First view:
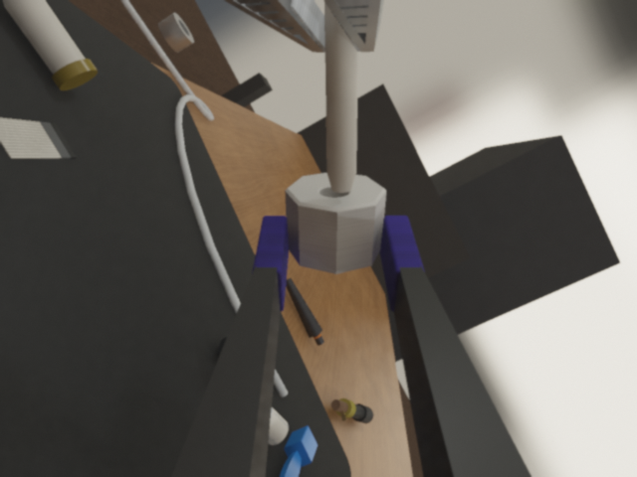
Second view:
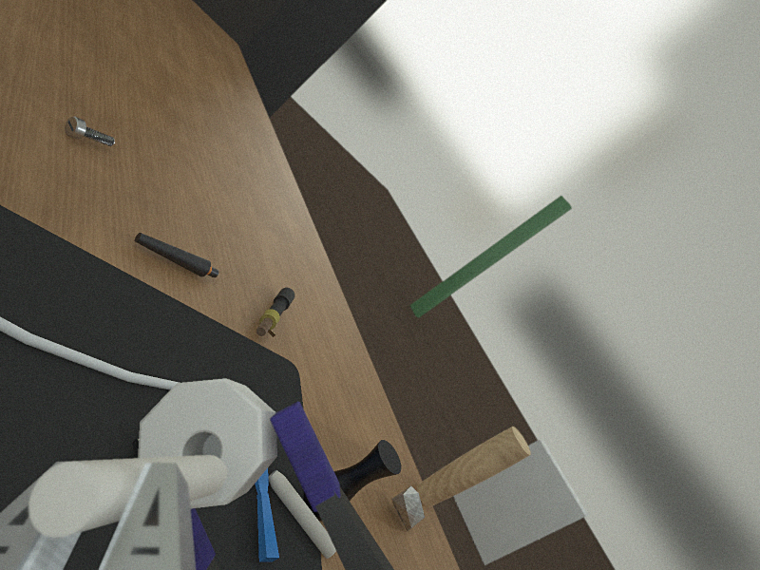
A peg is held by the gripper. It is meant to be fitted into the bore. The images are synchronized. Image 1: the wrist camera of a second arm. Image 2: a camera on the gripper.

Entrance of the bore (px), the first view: (334, 191)
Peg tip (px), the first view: (341, 189)
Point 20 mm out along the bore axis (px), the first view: (335, 136)
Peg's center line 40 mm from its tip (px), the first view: (341, 64)
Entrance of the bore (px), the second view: (201, 451)
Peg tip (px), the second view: (214, 473)
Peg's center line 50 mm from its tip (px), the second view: (111, 490)
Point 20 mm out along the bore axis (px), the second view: (173, 456)
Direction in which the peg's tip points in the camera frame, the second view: [0.00, 0.33, 0.94]
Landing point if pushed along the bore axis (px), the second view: (218, 472)
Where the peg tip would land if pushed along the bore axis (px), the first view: (341, 199)
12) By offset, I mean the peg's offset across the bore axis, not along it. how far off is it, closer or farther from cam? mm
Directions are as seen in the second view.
closer, 4.2 mm
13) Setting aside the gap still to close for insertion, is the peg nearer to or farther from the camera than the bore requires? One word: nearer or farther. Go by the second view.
nearer
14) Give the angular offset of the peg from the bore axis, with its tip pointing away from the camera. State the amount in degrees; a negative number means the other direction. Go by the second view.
-2.2
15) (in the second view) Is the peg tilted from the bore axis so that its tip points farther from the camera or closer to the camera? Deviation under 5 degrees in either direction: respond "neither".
neither
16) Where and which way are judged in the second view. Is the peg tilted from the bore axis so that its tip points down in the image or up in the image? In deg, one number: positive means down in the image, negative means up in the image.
2.9
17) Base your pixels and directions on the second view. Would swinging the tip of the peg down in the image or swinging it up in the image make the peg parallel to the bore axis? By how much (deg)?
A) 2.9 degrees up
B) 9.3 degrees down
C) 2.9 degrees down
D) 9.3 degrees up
A
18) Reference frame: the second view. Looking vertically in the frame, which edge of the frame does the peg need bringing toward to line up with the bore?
The top edge
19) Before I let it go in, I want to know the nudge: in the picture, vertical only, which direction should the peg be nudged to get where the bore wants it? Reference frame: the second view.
Up
